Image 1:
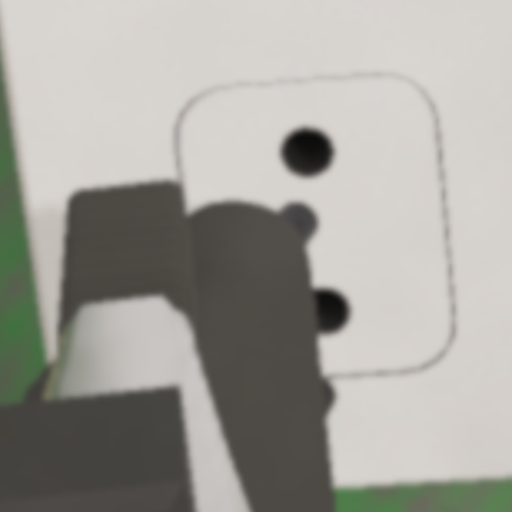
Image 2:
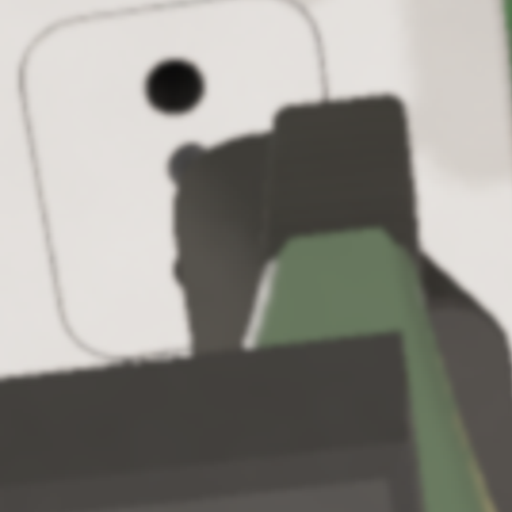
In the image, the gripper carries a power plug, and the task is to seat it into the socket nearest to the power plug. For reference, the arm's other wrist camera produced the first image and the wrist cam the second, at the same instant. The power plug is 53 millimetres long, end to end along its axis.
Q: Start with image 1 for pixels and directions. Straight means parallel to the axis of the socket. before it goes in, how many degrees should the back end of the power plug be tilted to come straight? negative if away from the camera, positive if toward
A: +2°
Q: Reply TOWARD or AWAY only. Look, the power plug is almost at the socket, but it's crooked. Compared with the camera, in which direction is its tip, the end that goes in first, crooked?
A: TOWARD
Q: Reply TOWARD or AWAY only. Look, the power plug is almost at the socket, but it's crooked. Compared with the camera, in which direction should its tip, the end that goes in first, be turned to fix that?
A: AWAY
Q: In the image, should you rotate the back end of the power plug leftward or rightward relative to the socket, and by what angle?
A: Rightward, 15°
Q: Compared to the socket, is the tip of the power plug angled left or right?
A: Right.
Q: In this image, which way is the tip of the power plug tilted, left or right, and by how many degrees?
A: Right, 15 degrees
